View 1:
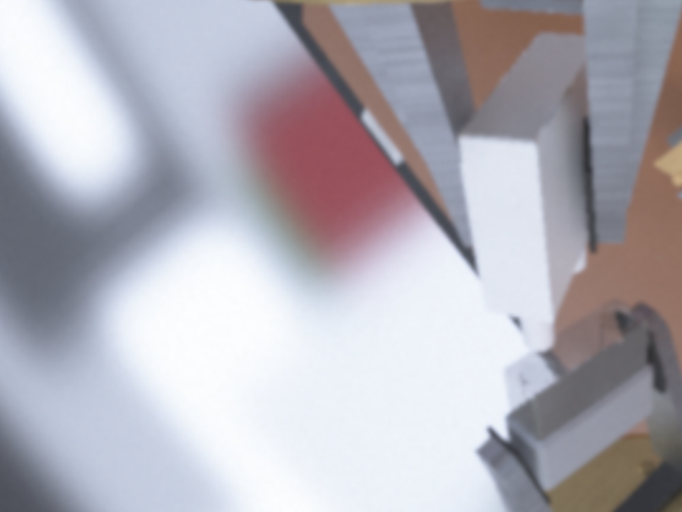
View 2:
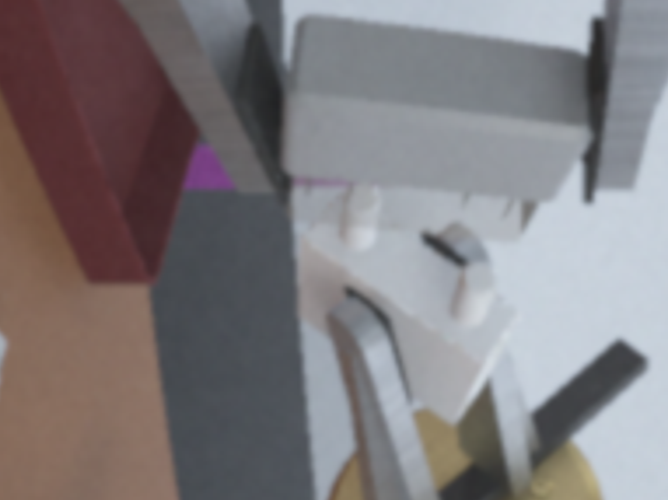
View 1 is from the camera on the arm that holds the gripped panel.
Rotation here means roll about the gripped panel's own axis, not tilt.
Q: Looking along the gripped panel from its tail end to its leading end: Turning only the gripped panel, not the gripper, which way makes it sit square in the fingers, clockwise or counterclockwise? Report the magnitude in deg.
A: counterclockwise, 14°
